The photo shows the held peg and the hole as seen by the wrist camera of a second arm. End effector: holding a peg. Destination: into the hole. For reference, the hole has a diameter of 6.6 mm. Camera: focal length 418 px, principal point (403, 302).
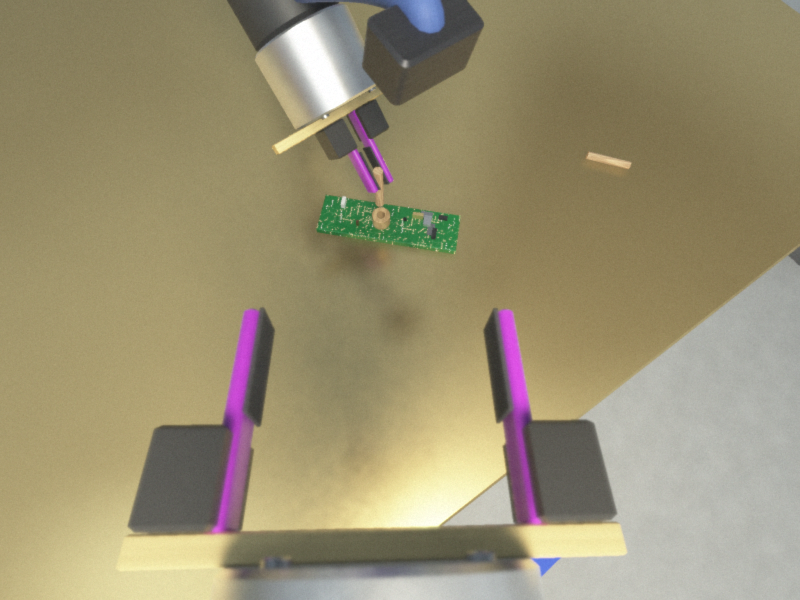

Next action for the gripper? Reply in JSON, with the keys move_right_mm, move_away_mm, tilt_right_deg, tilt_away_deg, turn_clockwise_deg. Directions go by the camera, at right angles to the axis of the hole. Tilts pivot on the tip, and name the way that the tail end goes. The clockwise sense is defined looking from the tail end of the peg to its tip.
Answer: {"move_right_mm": 0.4, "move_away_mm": 0.4, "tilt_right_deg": 0, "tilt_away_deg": 0, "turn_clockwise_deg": 0}

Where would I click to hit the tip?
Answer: (379, 202)

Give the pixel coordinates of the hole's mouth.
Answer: (380, 214)

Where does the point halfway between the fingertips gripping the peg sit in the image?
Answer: (381, 186)

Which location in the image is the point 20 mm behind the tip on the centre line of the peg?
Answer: (378, 186)

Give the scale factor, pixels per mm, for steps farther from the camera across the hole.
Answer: 1.1

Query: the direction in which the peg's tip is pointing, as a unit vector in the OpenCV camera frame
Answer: [-0.02, 0.35, 0.94]

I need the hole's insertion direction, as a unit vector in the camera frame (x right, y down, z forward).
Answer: [-0.02, 0.35, 0.94]

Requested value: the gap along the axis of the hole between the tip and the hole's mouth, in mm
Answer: 17.0

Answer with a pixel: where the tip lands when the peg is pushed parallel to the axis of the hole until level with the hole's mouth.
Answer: (380, 215)

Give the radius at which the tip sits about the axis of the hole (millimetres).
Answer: 0.5
